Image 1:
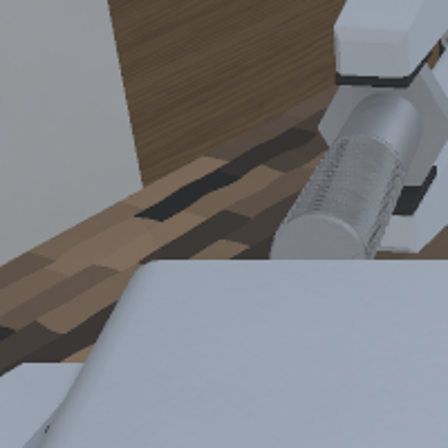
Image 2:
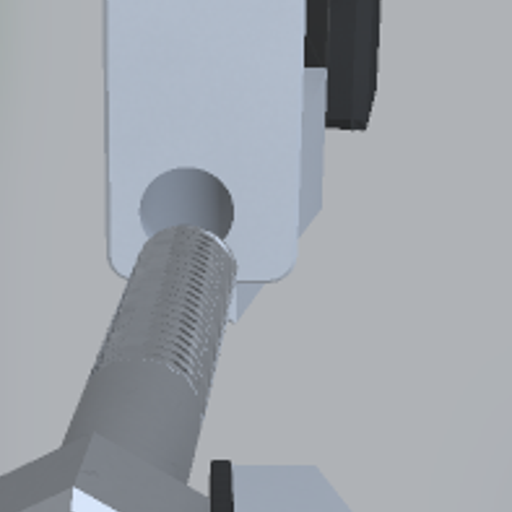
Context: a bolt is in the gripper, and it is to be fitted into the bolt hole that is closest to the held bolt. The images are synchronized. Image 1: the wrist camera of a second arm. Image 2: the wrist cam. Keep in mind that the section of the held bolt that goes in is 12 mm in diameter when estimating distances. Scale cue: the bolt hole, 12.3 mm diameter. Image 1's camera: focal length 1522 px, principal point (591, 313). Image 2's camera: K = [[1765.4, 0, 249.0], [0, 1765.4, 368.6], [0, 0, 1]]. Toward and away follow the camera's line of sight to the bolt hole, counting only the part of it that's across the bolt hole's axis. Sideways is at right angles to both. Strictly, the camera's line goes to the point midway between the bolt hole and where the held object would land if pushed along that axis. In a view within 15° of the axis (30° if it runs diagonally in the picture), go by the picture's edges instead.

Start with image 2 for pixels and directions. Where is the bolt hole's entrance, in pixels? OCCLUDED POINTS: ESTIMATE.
(186, 212)
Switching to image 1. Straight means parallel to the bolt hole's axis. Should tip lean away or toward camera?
away
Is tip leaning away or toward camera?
toward
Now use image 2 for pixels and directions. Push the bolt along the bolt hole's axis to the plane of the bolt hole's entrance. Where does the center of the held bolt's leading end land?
(188, 185)
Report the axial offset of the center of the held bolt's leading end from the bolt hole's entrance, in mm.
30 mm
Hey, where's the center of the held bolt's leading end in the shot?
(186, 272)
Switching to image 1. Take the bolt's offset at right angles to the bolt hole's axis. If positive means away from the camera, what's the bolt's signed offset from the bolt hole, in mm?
-2 mm
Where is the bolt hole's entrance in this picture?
(243, 388)
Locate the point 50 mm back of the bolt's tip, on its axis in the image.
(373, 153)
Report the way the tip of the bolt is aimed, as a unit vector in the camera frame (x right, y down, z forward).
[0.00, 0.36, -0.93]
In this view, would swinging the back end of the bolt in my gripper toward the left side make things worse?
No
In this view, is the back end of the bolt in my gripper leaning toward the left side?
No
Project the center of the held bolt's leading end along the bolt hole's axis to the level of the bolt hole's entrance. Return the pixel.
(280, 385)
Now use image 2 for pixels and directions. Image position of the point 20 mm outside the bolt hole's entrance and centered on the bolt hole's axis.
(185, 270)
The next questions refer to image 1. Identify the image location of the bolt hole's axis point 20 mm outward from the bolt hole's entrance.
(274, 300)
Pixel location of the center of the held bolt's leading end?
(318, 261)
